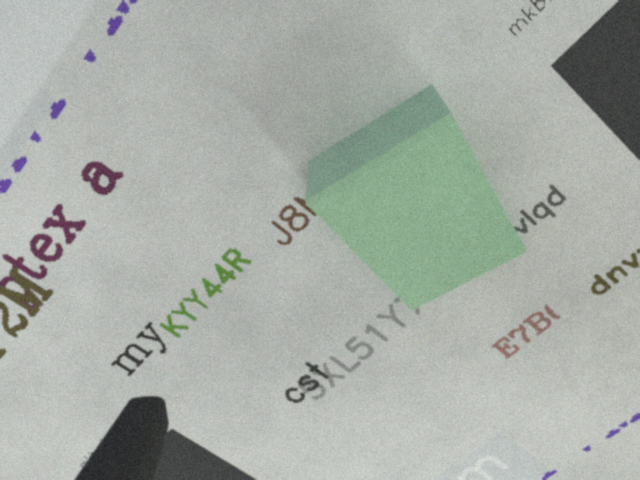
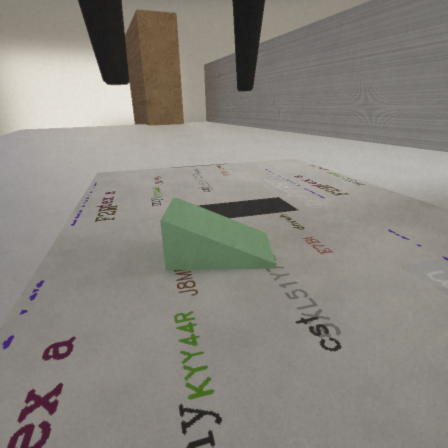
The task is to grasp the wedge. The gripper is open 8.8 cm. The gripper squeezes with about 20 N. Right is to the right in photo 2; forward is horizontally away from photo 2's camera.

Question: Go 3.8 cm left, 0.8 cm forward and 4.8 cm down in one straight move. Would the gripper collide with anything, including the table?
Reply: No
